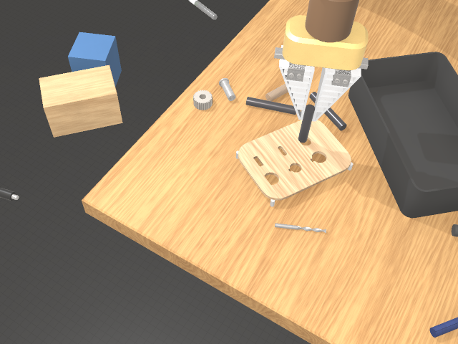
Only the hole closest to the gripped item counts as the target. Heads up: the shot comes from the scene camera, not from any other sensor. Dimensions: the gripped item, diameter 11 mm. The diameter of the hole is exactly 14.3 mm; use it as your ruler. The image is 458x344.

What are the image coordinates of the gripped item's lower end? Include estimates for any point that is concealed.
(302, 138)

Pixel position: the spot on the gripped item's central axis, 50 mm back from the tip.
(308, 116)

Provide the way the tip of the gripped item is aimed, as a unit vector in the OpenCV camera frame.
[-0.01, 0.46, 0.89]

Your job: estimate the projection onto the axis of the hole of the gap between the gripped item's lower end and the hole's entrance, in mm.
3.3 mm

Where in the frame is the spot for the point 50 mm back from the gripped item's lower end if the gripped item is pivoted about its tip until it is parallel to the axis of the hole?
(308, 110)

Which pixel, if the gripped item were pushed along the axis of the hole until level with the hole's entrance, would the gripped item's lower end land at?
(302, 140)

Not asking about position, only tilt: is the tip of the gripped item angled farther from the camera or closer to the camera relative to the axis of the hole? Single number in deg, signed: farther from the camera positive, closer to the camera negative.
10

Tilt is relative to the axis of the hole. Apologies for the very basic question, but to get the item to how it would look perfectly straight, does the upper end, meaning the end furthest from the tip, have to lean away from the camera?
Yes

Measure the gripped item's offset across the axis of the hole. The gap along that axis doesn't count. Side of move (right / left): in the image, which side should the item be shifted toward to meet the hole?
Right
